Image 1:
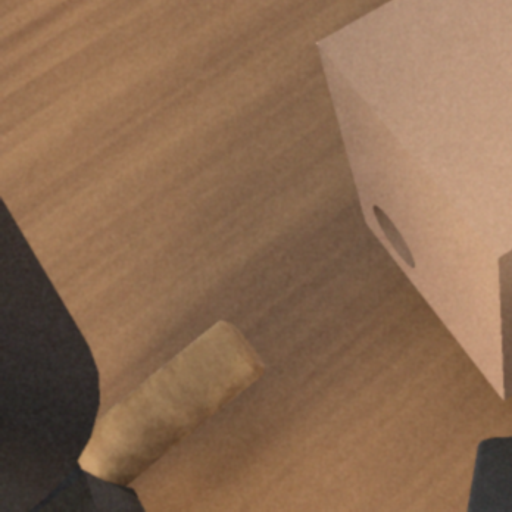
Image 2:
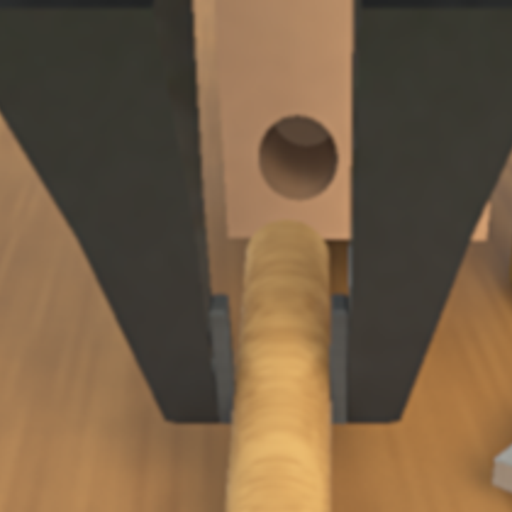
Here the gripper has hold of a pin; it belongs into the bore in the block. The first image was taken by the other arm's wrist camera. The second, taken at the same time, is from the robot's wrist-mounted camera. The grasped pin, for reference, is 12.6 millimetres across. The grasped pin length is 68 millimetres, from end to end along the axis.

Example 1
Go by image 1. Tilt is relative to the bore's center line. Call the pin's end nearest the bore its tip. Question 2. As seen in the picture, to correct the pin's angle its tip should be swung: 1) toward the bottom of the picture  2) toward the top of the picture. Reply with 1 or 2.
1
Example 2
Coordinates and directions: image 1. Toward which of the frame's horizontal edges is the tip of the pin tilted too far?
Toward the top edge
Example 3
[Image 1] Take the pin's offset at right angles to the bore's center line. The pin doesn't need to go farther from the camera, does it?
No, it doesn't.
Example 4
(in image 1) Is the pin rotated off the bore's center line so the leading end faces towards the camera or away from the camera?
Towards
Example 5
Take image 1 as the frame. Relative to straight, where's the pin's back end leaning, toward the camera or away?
It's leaning away from the camera.
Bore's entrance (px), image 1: (393, 236)
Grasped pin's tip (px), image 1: (245, 344)
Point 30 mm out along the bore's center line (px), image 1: (254, 327)
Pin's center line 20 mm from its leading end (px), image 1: (155, 416)
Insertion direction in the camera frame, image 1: [0.81, -0.52, 0.29]
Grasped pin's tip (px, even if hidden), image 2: (287, 255)
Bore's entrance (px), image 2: (298, 159)
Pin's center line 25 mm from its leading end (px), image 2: (283, 356)
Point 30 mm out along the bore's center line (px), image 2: (289, 220)
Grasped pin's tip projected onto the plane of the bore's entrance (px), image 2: (297, 183)
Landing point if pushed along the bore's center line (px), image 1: (395, 246)
